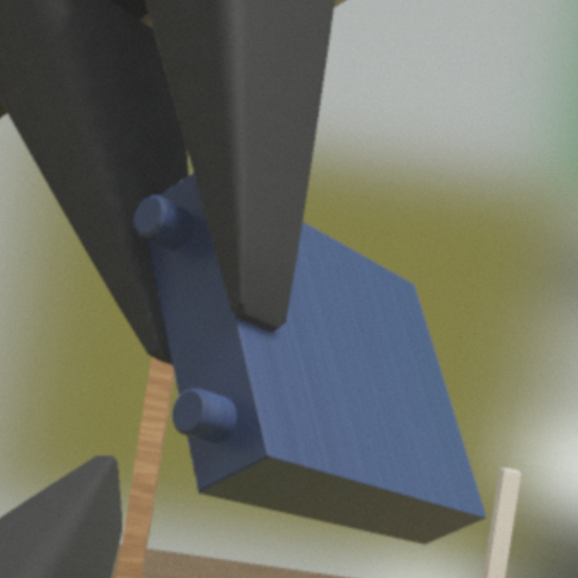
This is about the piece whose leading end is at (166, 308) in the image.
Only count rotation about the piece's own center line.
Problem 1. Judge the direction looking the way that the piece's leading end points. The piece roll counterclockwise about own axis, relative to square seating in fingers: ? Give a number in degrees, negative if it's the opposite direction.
-2.3

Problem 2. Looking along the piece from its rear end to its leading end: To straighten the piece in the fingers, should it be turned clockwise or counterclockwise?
Counterclockwise

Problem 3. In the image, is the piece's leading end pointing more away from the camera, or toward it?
Toward

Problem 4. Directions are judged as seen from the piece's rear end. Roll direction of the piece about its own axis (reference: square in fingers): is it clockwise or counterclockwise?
Clockwise
